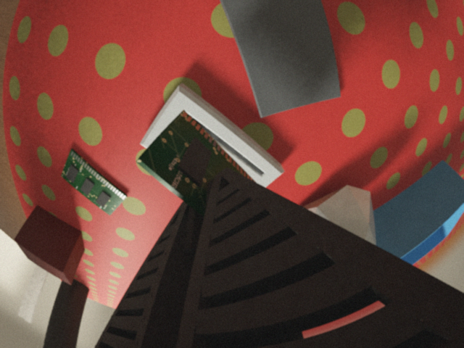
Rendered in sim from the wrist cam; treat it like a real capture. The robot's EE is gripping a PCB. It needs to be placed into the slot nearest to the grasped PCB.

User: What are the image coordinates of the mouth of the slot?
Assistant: (227,146)

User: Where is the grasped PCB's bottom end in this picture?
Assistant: (229,157)

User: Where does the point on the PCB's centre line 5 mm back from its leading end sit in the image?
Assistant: (228,165)

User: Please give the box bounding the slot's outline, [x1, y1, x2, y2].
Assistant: [181, 111, 264, 175]

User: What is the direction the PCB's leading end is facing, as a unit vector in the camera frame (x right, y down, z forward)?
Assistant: [0.08, -0.60, 0.80]

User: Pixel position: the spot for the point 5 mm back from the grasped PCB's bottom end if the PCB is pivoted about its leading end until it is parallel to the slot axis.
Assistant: (230,165)

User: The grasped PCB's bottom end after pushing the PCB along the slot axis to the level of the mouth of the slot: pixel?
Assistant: (228,139)

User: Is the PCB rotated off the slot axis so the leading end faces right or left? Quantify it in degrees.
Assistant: 8 degrees right

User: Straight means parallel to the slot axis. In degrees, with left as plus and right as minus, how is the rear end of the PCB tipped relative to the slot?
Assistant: +8°

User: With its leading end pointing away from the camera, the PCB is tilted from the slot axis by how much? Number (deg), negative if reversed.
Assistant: -1

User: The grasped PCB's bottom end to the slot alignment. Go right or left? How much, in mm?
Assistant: 1 mm left

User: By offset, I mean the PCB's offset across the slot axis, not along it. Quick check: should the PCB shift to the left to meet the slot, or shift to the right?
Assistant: It should shift to the left.

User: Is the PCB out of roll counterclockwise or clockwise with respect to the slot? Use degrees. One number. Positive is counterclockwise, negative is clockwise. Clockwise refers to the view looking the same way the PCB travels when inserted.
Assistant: -7

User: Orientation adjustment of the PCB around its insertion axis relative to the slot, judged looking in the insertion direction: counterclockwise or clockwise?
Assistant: counterclockwise

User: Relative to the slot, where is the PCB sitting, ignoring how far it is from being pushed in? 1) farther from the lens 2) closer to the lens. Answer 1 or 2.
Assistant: 2

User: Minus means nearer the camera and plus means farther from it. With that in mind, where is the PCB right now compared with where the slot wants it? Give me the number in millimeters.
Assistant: -3 mm
